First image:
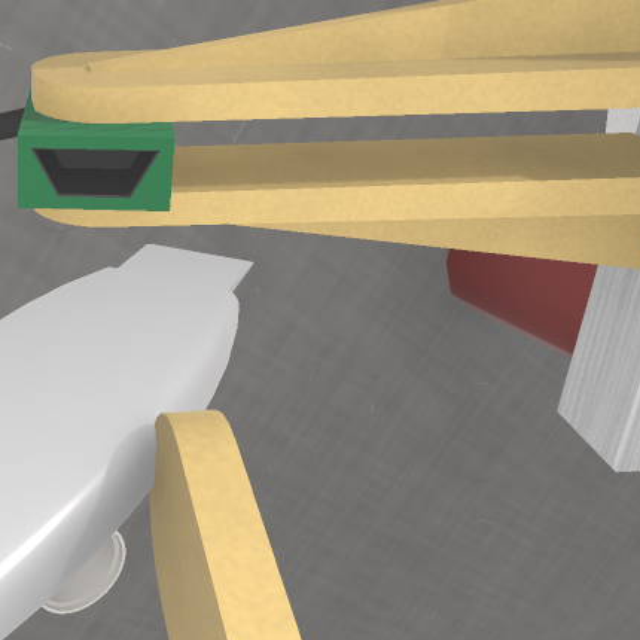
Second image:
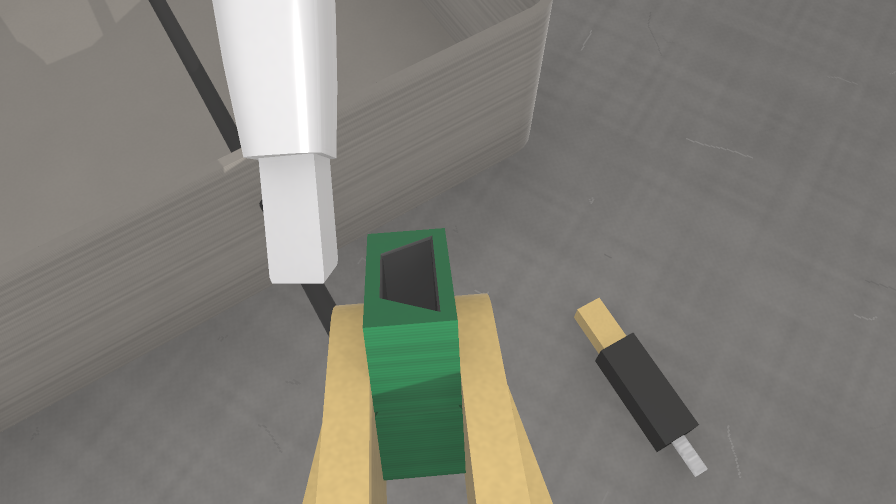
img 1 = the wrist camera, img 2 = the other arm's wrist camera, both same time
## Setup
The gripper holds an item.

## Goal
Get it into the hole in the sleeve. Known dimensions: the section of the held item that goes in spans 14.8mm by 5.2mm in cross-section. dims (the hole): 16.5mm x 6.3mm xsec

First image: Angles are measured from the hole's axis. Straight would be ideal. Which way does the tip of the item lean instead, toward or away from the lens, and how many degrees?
Away from the lens, 3°
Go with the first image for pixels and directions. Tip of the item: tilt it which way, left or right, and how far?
25° to the left
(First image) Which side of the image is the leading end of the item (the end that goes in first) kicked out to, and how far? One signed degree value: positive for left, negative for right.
-25°
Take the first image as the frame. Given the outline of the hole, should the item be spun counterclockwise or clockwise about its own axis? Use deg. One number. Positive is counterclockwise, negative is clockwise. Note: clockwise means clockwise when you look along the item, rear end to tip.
-1
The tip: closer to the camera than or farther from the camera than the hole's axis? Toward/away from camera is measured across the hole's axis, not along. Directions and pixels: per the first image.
farther
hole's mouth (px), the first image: [94, 173]
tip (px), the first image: [199, 270]
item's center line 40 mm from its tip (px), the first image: [57, 406]
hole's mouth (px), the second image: [408, 272]
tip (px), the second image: [305, 275]
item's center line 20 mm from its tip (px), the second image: [286, 65]
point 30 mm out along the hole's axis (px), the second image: [384, 20]
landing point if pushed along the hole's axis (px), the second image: [319, 353]
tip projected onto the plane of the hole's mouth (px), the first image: [195, 241]
